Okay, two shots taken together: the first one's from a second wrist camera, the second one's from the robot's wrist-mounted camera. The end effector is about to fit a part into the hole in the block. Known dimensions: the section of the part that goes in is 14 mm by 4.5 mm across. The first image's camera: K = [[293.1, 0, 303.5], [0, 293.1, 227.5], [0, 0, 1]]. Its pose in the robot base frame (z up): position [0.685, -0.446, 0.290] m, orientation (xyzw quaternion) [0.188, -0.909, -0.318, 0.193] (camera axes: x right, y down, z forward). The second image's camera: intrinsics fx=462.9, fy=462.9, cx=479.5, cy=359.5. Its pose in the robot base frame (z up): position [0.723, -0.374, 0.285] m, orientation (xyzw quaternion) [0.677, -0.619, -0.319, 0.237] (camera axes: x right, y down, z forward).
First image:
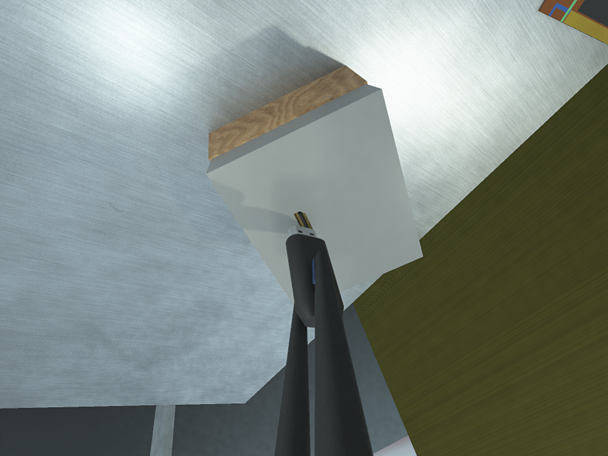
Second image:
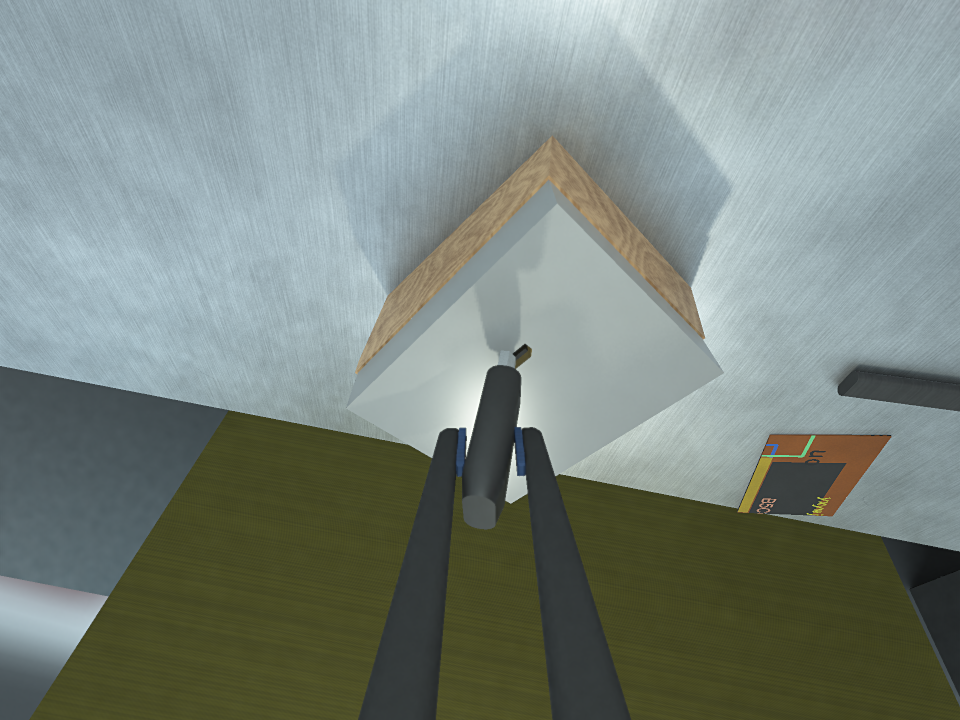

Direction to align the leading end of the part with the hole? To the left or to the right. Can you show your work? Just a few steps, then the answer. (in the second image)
Tip at [508, 367], hole at [514, 361]
Gap along the axis ≈ 3.8 mm
Pushed straight in, it lands at [507, 360]
Its miss has a component of 6.3 px to the left
Scale that way ≈ 3.14 px/mm
Offset = 6.3 / 3.14 = 2.0 mm
Final answer: Right
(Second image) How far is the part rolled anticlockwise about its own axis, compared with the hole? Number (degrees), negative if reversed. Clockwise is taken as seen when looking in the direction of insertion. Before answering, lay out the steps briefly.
Across its tip, its midline runs from [500, 366] to [515, 368]
Matched to the hole, that would run from [502, 363] to [513, 371]
So it's rolled about 44° anticlockwise
Final answer: 44
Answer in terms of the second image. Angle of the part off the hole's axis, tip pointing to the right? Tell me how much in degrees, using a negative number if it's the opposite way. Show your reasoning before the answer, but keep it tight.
Tip at [508, 367]
50 mm back along its center line: [479, 511]
If it were straight, that would be at [516, 506]
The difference has a component of 38.2 px to the left
At about 4.34 px/mm, that's 38.2 / 4.34 = 8.8 mm
Its tail end leans asin(8.8 / 50) = 10° that way, so its tip points to the right
Final answer: 10
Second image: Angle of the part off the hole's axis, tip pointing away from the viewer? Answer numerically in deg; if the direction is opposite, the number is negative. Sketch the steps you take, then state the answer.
If it were straight, the part would be seen about 39° from end-on
It's seen about 43° from end-on
Its tail end leans 43 - 39 = 4° away from the viewer, so its tip points toward the viewer
Final answer: -4
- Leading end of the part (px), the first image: [302, 230]
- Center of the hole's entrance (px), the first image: [304, 223]
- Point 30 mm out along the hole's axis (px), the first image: [316, 259]
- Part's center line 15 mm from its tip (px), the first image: [307, 252]
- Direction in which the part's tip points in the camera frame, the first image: [-0.15, -0.66, 0.73]
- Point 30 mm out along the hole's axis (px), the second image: [519, 430]
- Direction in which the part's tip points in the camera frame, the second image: [0.18, -0.66, 0.73]
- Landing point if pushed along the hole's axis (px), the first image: [301, 226]
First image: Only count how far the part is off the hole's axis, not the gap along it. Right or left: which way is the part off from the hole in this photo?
It's off to the left.
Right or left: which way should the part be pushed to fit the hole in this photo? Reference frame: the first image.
It should be pushed to the right.
